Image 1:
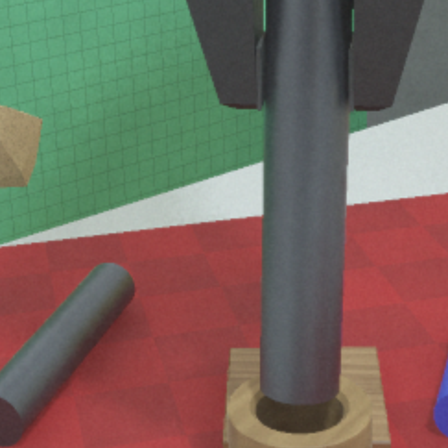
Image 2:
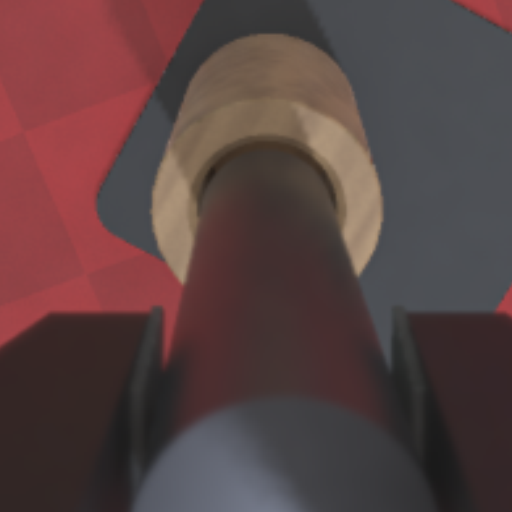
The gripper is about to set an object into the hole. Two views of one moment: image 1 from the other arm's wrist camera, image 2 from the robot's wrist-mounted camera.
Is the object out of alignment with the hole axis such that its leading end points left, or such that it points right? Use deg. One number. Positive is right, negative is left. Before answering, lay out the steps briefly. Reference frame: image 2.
Leading end at [266, 214]
50 mm back along its center line: [271, 311]
If it were straight, that would be at [262, 364]
The difference has a component of 8.2 px right
At about 9.02 px/mm, that's 8.2 / 9.02 = 0.9 mm
Its back end leans asin(0.9 / 50) = 1° that way, so its leading end points left
Final answer: -1
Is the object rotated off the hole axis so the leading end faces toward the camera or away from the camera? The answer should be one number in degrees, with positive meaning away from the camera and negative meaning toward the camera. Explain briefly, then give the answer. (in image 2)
If it were straight, the object would be seen about 19° from end-on
It's seen about 12° from end-on
Its back end leans 19 - 12 = 7° toward the camera, so its leading end points away from the camera
Final answer: 7
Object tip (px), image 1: [299, 387]
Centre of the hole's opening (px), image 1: [299, 405]
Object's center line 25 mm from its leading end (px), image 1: [302, 293]
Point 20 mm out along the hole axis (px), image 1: [298, 336]
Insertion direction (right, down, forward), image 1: [0.04, 0.93, 0.38]
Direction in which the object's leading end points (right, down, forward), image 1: [0.00, 0.96, 0.26]
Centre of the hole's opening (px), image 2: [266, 211]
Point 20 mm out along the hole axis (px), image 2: [265, 257]
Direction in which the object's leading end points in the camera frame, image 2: [-0.02, -0.04, 1.00]
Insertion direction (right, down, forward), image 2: [0.00, -0.16, 0.99]
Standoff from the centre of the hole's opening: 4.7 mm
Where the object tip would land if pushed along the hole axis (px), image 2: [266, 204]
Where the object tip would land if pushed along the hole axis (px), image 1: [299, 403]
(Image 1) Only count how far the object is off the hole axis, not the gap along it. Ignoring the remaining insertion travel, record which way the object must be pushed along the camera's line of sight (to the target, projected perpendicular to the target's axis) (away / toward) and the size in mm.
Toward, 1.1 mm
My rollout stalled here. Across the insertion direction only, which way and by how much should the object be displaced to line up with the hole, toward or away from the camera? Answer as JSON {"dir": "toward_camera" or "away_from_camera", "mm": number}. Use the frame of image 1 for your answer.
{"dir": "toward_camera", "mm": 1.1}
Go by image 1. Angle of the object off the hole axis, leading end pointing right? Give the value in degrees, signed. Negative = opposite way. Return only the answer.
-2
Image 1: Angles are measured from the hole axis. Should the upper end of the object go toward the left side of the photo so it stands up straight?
Yes
